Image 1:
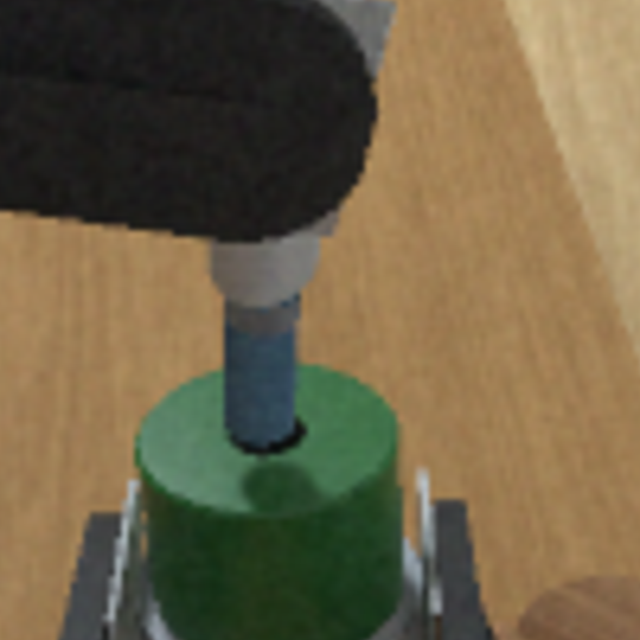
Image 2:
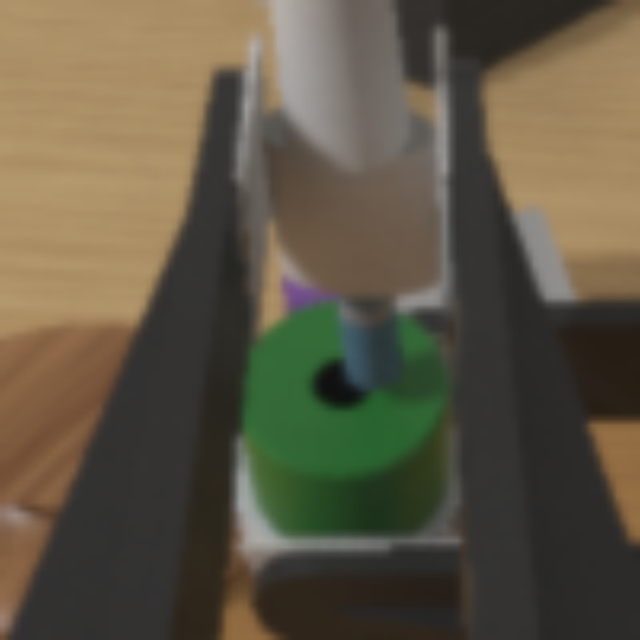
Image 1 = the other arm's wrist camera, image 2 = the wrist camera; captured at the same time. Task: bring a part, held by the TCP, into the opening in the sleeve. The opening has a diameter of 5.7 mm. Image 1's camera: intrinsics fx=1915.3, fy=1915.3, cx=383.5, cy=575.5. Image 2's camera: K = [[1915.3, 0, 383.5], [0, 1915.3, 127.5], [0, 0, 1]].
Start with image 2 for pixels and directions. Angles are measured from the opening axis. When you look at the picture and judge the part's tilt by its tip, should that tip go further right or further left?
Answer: The tip should go further left.

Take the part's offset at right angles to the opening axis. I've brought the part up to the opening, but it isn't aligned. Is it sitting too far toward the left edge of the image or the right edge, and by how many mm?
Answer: The right edge, 3.0 mm

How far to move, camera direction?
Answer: 0.8 mm away from the camera.

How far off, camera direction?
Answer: 0.8 mm too close to the camera.

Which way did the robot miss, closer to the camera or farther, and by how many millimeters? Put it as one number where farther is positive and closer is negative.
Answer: -0.8 mm

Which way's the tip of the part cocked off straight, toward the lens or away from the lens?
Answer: Toward

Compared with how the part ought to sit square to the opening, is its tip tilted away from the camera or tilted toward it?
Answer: Toward it
